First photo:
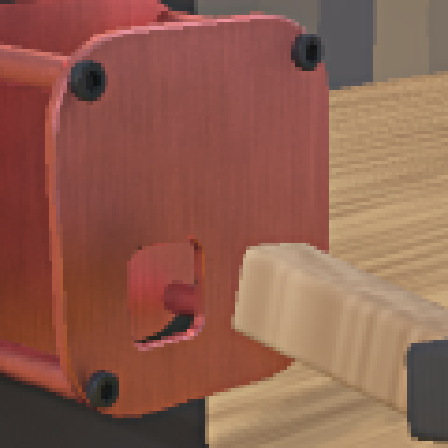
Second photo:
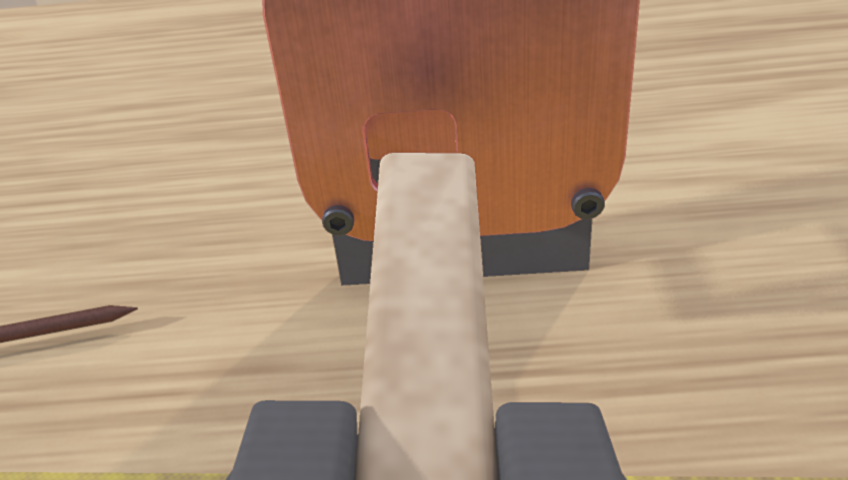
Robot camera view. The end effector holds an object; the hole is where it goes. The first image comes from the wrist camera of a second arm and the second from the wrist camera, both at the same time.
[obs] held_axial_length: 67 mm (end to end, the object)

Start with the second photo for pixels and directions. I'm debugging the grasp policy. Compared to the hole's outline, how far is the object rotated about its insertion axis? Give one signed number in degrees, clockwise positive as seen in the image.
5°
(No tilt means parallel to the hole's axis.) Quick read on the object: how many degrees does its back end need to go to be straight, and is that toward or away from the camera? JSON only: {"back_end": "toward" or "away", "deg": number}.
{"back_end": "toward", "deg": 8}
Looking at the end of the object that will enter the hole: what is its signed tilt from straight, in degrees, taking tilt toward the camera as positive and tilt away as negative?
8°
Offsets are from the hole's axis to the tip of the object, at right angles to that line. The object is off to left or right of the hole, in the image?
Right
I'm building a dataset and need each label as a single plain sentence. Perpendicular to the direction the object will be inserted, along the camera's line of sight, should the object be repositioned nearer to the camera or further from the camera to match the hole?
It should be repositioned further from the camera.
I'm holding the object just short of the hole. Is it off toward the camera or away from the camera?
It's off toward the camera.
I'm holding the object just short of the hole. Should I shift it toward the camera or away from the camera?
I should shift it away from the camera.
